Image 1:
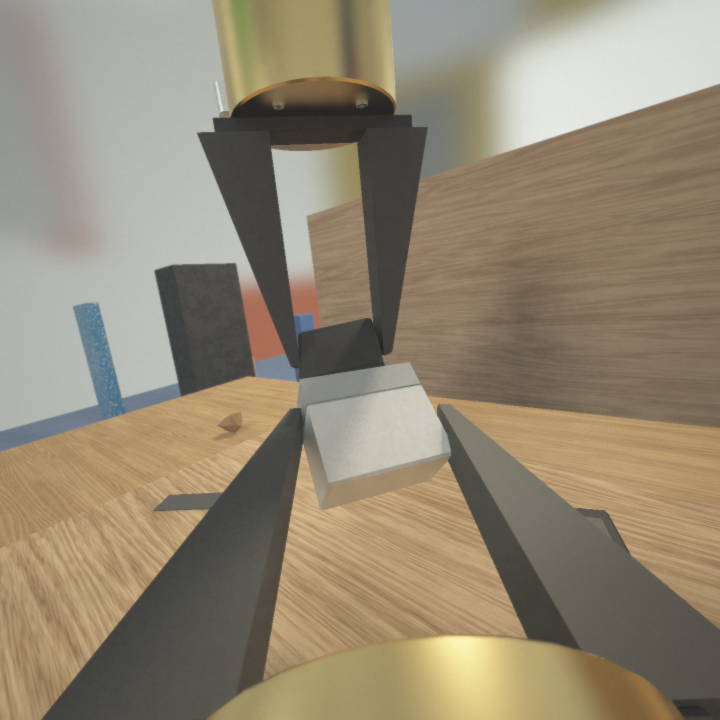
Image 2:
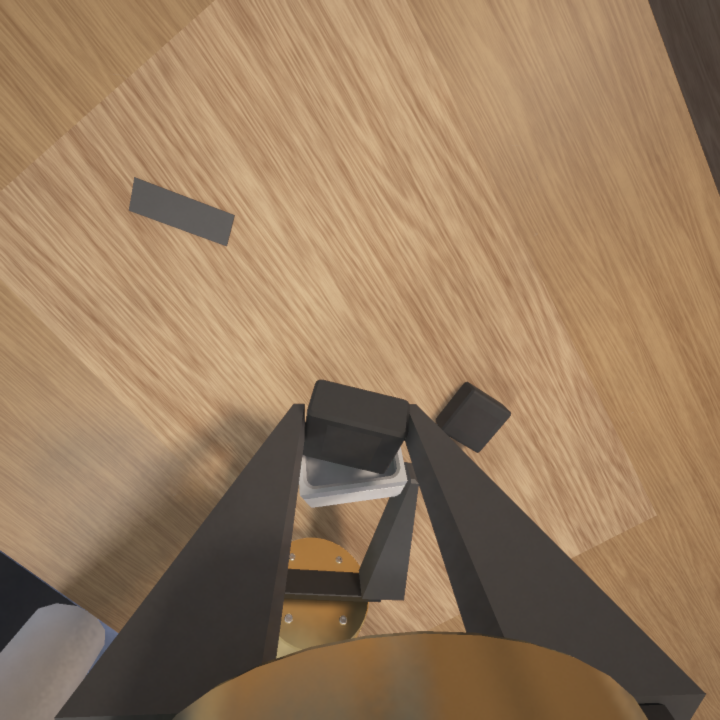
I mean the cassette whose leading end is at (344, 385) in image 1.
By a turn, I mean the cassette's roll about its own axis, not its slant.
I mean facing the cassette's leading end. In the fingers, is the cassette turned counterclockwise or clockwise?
counterclockwise
